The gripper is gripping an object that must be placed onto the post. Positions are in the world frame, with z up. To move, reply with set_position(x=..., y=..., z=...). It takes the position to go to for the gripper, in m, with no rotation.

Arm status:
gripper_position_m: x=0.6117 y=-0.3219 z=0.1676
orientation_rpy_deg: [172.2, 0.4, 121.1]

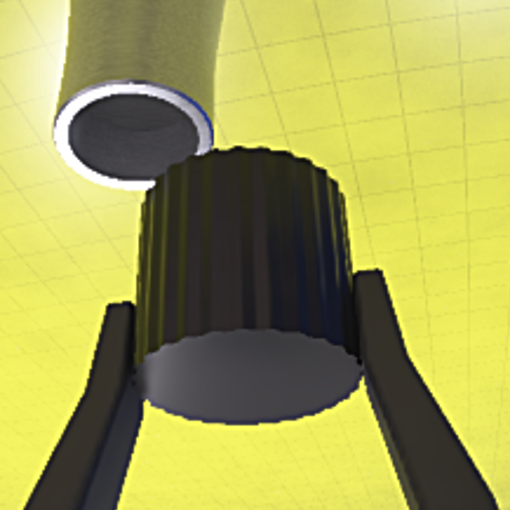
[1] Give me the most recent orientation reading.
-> [172.2, 0.4, 121.1]
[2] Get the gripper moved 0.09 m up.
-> set_position(x=0.6117, y=-0.3219, z=0.2576)
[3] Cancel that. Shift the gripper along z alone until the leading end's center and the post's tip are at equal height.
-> set_position(x=0.6117, y=-0.3219, z=0.1541)
